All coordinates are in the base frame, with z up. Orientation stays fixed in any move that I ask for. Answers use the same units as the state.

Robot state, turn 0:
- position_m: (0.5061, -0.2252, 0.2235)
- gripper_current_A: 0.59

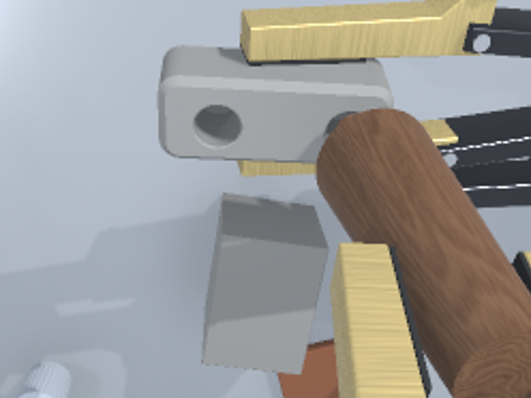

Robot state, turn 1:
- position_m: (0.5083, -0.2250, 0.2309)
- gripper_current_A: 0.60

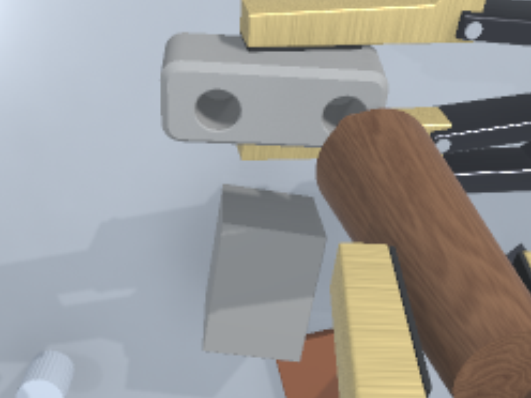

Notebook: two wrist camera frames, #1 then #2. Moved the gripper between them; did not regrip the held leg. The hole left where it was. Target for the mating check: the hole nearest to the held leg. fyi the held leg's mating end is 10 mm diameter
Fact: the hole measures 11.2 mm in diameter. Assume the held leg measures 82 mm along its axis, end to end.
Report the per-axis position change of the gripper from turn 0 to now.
(0.0022, 0.0002, 0.0074)
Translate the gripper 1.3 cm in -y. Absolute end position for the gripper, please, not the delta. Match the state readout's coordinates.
(0.5083, -0.2380, 0.2309)
